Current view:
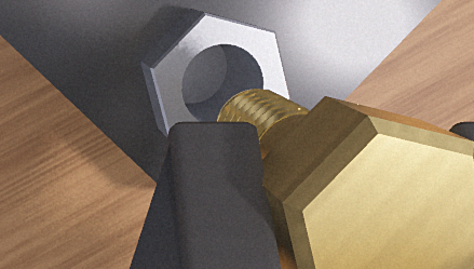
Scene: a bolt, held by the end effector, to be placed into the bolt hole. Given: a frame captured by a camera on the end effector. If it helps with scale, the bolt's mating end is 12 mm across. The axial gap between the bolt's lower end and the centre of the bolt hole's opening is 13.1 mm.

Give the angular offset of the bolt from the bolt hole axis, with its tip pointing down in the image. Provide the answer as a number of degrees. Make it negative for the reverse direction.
-0.7
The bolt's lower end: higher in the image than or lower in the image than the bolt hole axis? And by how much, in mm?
lower, 4 mm
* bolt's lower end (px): (253, 128)
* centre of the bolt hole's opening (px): (223, 86)
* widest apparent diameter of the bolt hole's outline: 85 px
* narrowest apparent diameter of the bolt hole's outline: 80 px
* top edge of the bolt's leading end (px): (254, 88)
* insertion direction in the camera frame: [-0.12, -0.12, 0.98]
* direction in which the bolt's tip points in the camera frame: [-0.13, -0.13, 0.98]
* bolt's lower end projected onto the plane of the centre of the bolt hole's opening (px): (223, 108)
